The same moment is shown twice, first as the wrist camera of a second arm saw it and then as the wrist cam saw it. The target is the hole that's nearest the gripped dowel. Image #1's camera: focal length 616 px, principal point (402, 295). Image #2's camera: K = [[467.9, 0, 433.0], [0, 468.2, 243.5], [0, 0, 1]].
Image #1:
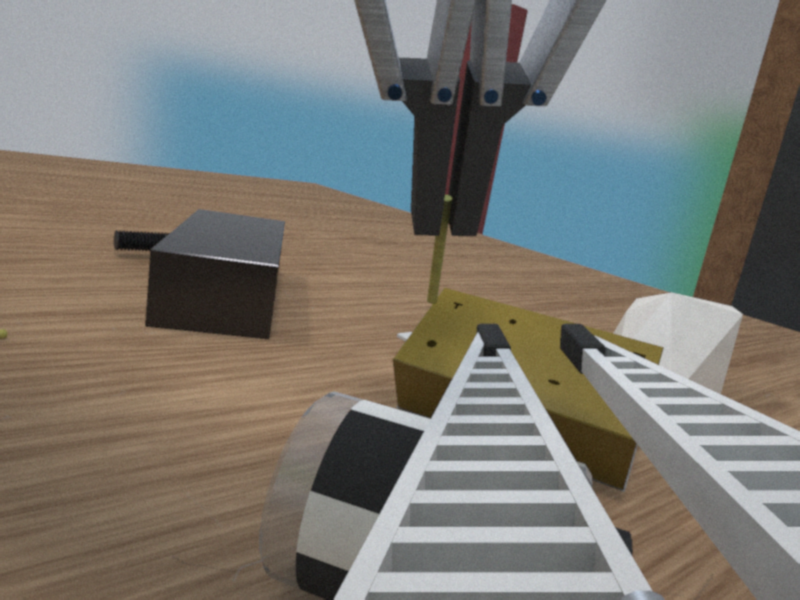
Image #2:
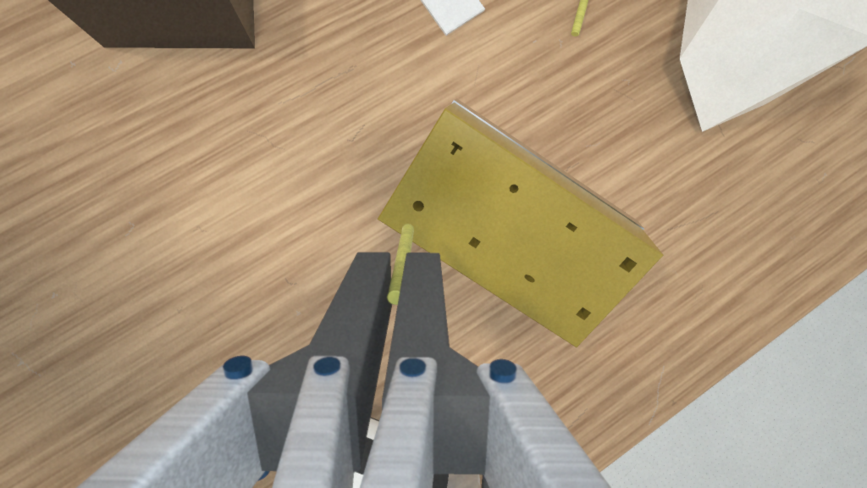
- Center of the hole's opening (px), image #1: (431, 343)
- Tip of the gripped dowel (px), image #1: (431, 300)
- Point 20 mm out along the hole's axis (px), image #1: (429, 310)
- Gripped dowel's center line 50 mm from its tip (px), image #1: (445, 199)
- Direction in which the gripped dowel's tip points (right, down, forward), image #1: [-0.07, 0.75, 0.66]
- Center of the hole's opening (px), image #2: (418, 206)
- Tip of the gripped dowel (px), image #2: (408, 229)
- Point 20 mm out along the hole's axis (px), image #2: (408, 220)
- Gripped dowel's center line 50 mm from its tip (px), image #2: (395, 297)
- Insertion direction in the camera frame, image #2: [0.15, -0.35, 0.92]
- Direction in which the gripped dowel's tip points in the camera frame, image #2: [0.02, -0.39, 0.92]
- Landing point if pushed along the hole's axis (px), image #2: (420, 208)
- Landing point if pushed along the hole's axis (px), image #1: (434, 345)
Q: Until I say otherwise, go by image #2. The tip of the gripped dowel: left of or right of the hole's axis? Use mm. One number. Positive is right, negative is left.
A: 1.0
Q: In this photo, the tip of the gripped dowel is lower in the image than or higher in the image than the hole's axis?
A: Lower
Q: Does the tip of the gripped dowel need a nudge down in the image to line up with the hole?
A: No
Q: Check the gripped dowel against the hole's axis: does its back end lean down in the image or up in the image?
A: Down
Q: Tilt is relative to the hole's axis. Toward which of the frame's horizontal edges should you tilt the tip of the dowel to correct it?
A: Toward the bottom edge
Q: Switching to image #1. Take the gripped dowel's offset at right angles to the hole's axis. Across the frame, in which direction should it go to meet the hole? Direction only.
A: left
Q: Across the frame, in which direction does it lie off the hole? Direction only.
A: right
